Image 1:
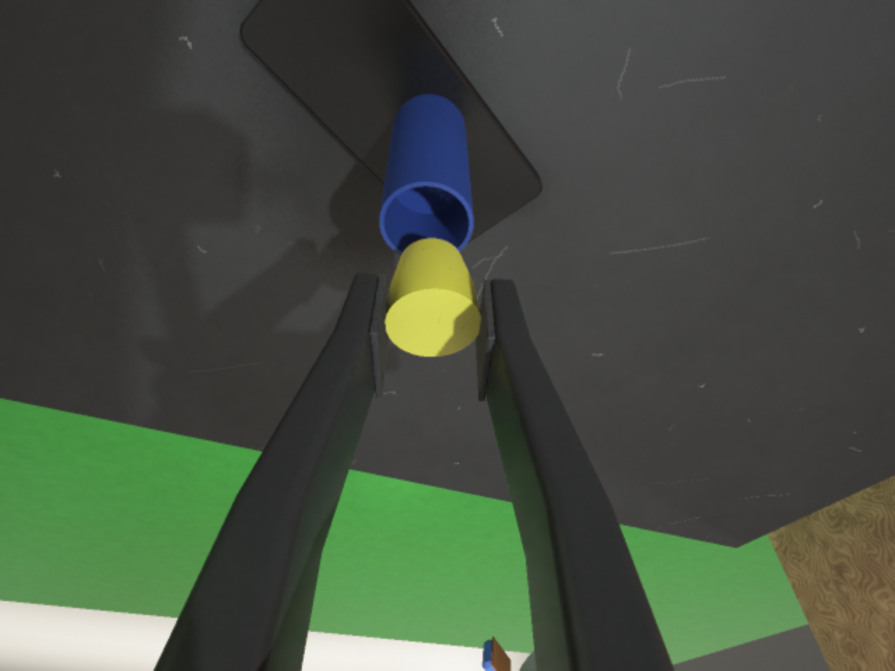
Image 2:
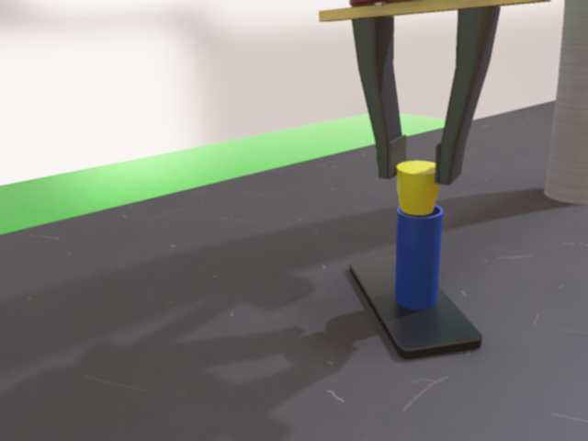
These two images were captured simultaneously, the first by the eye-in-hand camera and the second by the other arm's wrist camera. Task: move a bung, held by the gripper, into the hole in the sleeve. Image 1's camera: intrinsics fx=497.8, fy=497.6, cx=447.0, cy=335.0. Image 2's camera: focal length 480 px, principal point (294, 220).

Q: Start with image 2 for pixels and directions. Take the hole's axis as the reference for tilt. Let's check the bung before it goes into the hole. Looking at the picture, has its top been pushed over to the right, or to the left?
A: Right
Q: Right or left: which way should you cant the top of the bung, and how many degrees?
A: Left, 2 degrees
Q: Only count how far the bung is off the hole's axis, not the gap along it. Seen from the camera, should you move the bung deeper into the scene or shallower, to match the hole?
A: Deeper
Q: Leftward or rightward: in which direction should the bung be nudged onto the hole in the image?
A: Rightward
